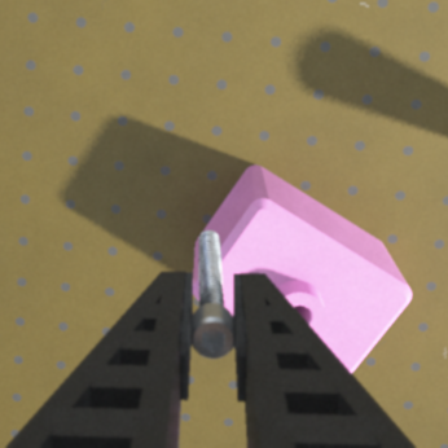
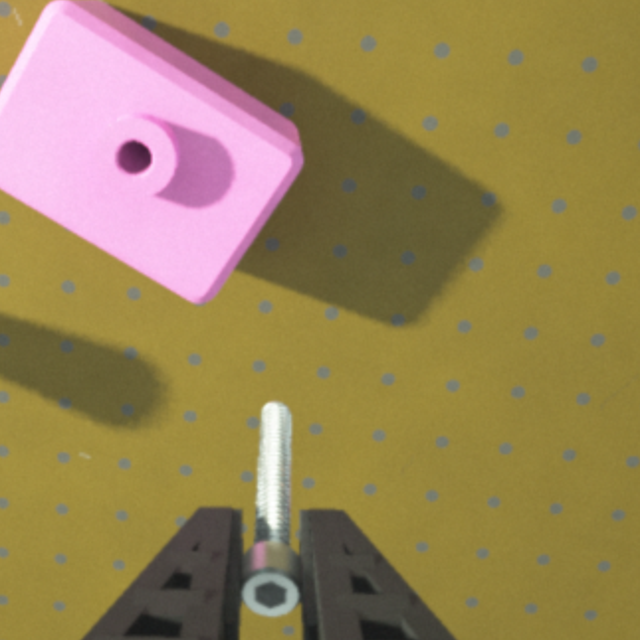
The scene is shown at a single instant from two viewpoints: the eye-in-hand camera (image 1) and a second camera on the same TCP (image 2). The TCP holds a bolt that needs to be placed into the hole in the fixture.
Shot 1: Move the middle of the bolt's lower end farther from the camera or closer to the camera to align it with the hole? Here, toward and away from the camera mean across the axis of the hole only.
Farther
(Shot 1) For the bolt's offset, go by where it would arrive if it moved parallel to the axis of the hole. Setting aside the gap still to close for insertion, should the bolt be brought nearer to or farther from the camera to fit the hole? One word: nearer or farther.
farther
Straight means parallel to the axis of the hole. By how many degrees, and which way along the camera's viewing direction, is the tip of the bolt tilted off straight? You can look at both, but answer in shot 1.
3° away from the camera
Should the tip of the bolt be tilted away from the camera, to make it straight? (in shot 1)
No
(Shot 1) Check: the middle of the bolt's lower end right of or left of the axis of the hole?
Left
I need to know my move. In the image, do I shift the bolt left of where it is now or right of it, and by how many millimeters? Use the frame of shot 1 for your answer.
Right of it, 16.7 mm
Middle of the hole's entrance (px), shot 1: (299, 316)
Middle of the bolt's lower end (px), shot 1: (209, 239)
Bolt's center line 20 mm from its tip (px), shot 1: (211, 297)
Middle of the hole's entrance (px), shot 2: (134, 158)
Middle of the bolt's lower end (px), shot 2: (276, 413)
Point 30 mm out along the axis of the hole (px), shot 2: (88, 213)
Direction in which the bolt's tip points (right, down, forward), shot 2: [0.07, -0.33, 0.94]
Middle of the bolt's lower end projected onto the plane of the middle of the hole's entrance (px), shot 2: (275, 344)
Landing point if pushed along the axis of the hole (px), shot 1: (209, 193)
